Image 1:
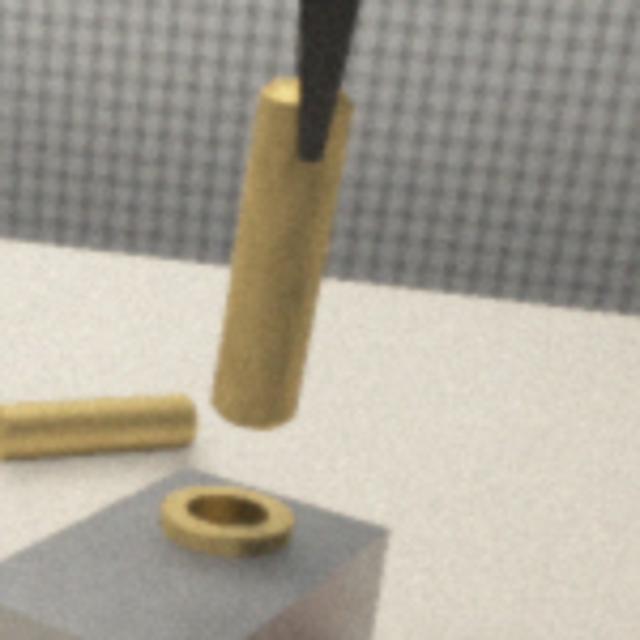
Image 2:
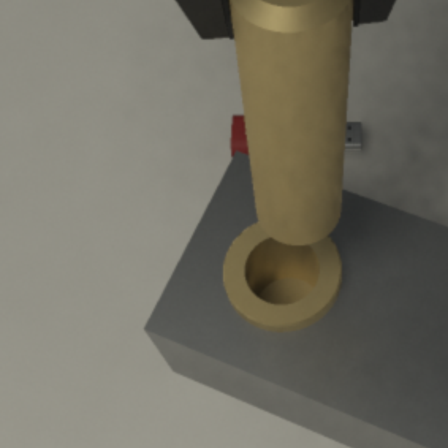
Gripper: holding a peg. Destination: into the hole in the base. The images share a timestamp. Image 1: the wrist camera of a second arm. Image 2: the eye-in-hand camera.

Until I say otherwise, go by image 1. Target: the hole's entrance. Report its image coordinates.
(227, 510)
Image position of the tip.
(251, 417)
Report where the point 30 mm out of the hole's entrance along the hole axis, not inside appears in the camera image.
(245, 358)
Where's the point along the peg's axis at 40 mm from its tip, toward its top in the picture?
(289, 197)
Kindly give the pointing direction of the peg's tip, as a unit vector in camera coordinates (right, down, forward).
[-0.13, 0.90, 0.43]
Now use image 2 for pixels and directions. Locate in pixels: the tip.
(298, 213)
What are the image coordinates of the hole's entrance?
(281, 269)
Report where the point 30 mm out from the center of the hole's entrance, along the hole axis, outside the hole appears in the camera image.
(270, 202)
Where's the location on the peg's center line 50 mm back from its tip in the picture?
(292, 19)
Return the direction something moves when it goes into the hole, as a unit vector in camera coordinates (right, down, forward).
[0.08, 0.32, 0.95]
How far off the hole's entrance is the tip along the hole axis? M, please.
0.0205 m
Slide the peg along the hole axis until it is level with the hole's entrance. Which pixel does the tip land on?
(303, 258)
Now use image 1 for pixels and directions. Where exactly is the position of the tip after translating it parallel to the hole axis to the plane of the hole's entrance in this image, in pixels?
(238, 521)
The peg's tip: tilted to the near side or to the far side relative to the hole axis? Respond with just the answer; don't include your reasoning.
Far side
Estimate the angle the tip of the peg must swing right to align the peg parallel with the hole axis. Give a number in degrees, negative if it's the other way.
3
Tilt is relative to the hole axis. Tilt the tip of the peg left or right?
Right
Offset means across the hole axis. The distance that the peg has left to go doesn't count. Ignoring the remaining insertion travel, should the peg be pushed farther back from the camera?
Yes.
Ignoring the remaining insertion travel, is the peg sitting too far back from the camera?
No.
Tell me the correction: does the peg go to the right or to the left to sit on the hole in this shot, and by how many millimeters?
To the left, 2.3 millimeters
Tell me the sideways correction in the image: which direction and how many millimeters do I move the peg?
Left, 2.3 mm
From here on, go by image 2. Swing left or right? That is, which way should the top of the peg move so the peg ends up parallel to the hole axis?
Left
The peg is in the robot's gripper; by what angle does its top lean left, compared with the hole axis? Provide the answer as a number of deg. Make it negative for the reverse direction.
-2
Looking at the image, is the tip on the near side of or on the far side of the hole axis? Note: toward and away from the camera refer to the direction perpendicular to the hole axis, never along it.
Far side
